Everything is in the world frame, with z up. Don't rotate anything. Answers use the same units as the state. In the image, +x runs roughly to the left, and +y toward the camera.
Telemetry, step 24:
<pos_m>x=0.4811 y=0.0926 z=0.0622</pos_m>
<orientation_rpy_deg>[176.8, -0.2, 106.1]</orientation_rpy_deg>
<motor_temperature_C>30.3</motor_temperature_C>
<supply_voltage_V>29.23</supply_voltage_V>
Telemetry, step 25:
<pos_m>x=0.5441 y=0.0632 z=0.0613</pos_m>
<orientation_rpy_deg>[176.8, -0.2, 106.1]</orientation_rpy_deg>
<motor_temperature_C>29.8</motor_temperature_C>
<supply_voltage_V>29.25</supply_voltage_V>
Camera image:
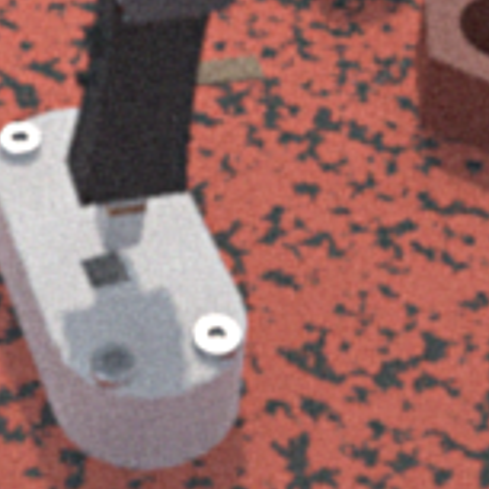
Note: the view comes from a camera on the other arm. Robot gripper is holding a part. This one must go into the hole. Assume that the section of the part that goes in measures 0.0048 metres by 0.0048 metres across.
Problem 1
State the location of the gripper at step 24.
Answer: x=0.4811 y=0.0926 z=0.0622
